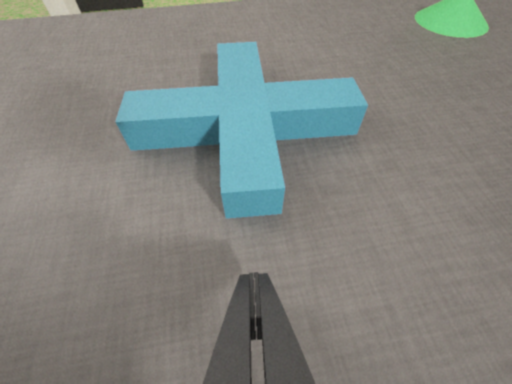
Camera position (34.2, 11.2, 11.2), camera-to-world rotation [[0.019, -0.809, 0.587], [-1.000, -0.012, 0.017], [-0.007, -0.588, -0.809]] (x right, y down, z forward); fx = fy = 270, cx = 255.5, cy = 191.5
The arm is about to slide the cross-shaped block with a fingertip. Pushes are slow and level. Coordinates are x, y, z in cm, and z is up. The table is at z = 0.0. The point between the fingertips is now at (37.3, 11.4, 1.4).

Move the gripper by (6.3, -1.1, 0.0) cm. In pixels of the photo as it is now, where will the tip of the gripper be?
(278, 155)

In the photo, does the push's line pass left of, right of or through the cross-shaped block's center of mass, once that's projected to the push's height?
Right of it

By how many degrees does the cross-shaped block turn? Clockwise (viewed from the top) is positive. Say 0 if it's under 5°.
-9
